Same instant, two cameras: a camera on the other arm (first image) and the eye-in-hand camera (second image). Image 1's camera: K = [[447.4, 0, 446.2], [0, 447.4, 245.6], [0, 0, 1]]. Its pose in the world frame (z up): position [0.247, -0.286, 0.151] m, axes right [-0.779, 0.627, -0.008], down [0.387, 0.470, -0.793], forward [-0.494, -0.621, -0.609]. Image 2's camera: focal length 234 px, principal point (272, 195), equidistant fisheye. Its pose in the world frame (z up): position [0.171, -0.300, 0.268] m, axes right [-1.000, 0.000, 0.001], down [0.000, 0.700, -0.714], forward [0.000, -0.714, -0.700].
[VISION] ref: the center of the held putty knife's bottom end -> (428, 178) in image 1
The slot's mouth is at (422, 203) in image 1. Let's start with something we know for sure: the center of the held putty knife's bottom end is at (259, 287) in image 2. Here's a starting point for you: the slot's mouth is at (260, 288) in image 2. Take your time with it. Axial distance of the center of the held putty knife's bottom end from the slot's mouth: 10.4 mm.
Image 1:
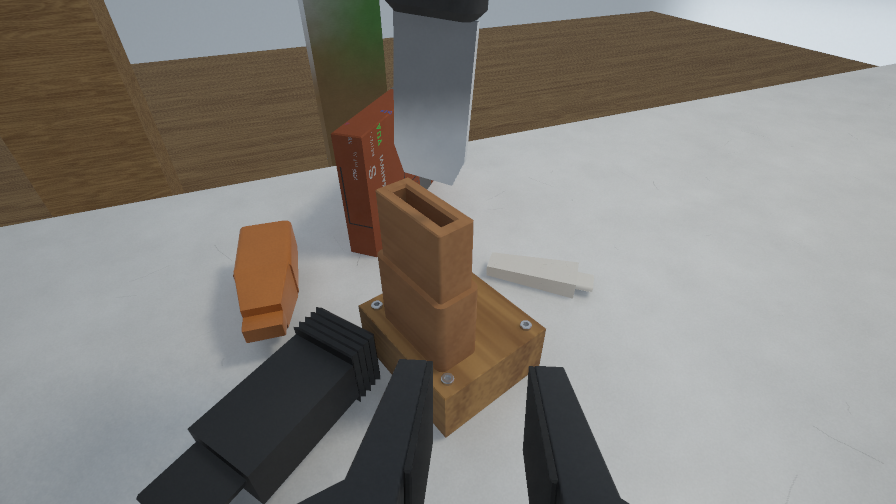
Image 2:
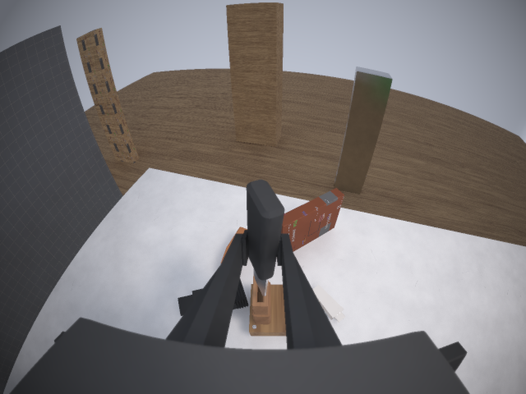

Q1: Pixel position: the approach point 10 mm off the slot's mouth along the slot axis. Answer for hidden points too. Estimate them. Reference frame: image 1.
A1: (420, 174)
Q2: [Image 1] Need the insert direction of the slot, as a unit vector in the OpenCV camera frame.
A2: [0.01, 0.79, 0.61]
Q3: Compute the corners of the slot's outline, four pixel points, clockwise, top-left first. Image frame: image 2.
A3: (257, 275), (263, 275), (263, 301), (257, 301)
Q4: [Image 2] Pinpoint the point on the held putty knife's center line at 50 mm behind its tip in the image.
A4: (260, 259)
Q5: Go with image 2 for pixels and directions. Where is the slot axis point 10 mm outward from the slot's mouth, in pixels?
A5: (259, 283)
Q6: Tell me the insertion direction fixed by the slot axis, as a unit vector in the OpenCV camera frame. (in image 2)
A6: [0.00, 0.71, 0.70]
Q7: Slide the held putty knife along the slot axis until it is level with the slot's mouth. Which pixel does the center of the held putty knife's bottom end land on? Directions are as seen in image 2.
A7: (259, 292)
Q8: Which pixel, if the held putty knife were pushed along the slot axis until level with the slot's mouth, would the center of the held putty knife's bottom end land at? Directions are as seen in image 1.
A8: (429, 209)
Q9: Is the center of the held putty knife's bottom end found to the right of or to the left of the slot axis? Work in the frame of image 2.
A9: Left
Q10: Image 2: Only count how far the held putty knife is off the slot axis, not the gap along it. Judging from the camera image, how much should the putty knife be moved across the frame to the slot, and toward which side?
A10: 1 mm toward the right
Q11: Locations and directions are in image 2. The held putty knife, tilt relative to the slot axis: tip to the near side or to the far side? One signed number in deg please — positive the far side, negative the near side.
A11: 2
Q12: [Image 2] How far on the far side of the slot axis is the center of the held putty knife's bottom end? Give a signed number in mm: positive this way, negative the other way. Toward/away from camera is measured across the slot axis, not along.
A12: -4
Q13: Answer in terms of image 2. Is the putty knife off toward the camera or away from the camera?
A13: toward the camera
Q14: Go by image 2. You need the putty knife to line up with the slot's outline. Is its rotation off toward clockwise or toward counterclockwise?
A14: It's off toward counterclockwise.
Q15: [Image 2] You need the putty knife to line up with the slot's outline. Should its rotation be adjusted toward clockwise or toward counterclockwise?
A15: It should be adjusted toward clockwise.
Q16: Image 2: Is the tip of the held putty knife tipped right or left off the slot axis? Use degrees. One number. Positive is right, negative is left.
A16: -4
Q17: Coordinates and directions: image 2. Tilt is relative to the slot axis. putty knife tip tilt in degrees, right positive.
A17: -4
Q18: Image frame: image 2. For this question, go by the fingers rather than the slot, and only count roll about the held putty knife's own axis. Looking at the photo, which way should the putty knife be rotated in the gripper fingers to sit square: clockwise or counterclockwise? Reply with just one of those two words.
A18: clockwise
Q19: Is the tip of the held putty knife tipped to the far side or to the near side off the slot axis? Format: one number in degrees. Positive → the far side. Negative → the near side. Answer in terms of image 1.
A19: -1
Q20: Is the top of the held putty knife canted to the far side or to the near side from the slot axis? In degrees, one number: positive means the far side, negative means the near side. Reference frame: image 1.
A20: 1
